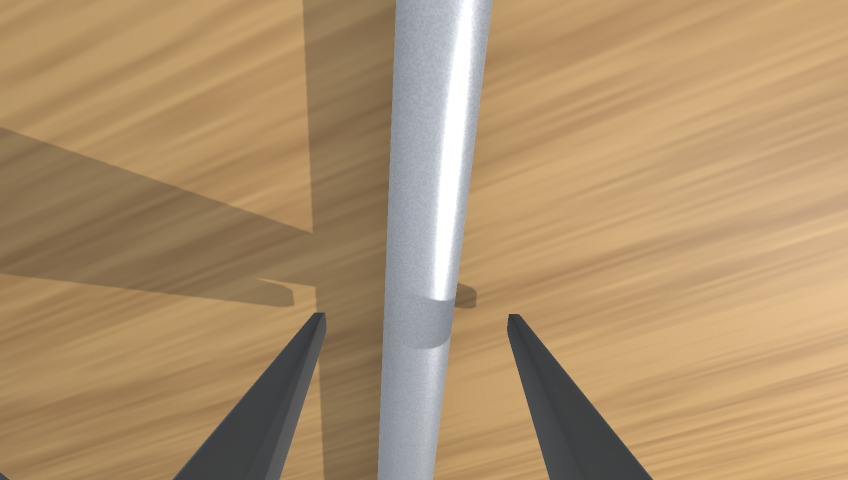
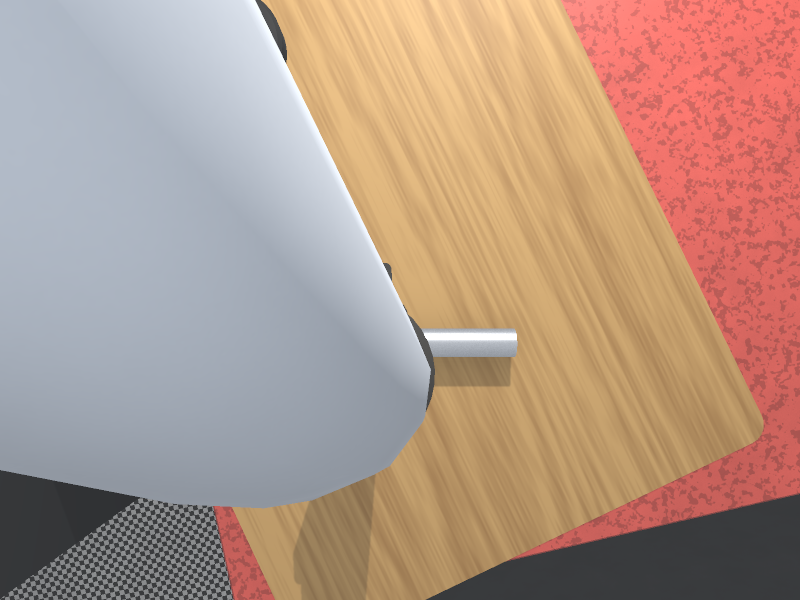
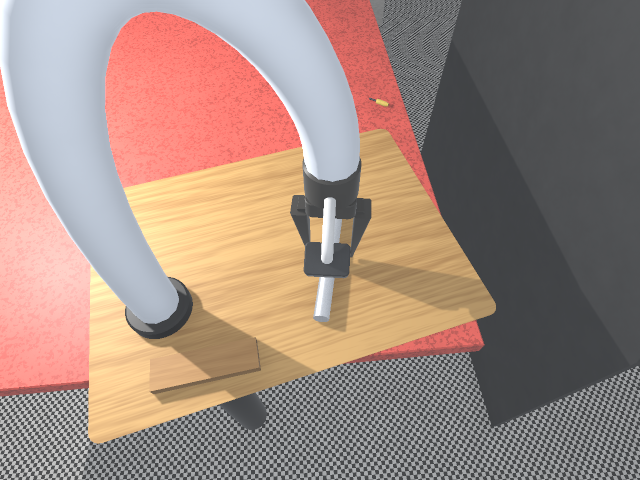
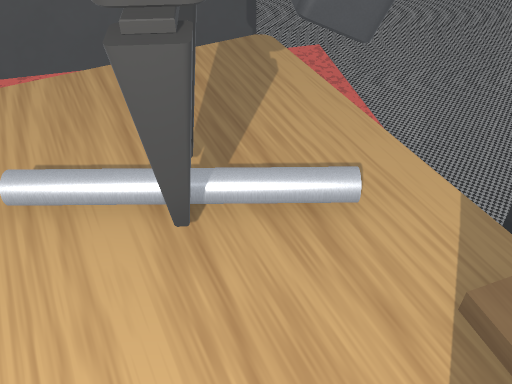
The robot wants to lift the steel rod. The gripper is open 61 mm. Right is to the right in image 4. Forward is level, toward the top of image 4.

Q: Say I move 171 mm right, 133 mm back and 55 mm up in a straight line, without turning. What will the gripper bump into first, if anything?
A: The steel rod
